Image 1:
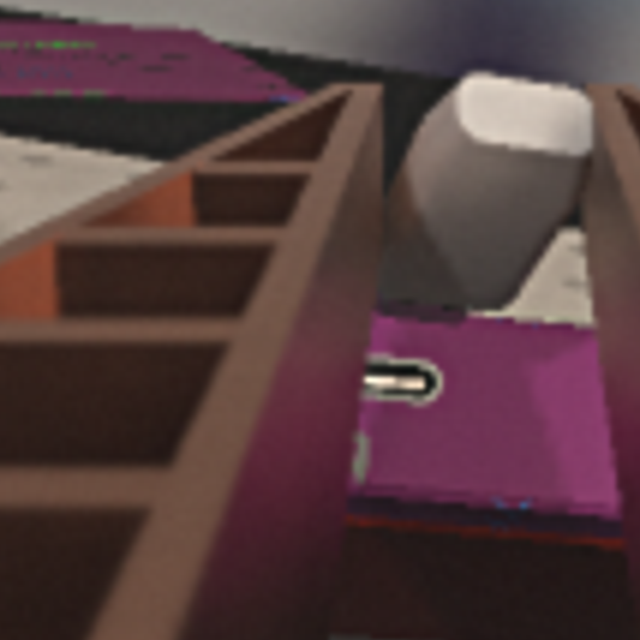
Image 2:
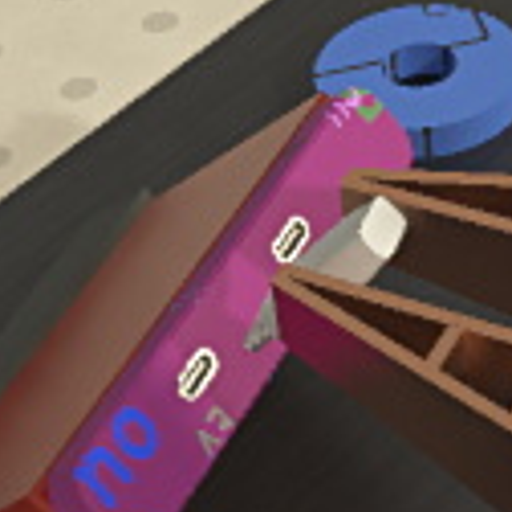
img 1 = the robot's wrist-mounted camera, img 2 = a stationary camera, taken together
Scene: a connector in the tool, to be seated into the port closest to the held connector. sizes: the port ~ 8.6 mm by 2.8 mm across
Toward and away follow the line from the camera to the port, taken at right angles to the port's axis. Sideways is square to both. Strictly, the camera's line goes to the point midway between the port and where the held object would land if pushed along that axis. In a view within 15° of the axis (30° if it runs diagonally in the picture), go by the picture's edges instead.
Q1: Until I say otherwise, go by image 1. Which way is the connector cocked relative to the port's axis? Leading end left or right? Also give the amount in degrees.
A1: Left, 5°
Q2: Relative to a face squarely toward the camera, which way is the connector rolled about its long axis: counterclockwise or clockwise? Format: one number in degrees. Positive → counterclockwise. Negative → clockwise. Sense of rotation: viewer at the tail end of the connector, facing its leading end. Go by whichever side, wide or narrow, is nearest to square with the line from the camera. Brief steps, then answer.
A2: Across its leading end, its midline runs from (370, 303) to (465, 314)
Square to the camera, that would run from (376, 283) to (460, 334)
So it's rolled about 26° counterclockwise
Final answer: 26
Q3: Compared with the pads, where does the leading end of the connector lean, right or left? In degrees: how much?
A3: Left, 17°
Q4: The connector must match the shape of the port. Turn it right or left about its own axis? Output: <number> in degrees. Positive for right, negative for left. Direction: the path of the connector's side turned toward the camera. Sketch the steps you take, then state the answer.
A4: Across its leading end, its midline runs from (370, 303) to (465, 314)
Matched to the port, that would run from (370, 301) to (465, 316)
So it's rolled about 2° right
Final answer: -2
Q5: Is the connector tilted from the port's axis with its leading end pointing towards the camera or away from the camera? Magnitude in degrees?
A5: Towards, 8°
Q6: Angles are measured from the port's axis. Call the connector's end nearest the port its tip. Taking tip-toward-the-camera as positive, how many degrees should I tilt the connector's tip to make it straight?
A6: -8 degrees
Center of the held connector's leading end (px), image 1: (418, 308)
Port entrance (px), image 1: (389, 378)
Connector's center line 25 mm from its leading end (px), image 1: (508, 149)
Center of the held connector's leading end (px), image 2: (256, 333)
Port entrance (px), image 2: (197, 374)
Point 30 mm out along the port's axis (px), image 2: (324, 306)
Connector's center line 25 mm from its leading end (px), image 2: (362, 244)
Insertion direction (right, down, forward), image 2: [-0.60, 0.25, 0.76]
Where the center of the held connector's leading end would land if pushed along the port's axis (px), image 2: (195, 367)
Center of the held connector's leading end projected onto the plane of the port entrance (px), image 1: (397, 369)
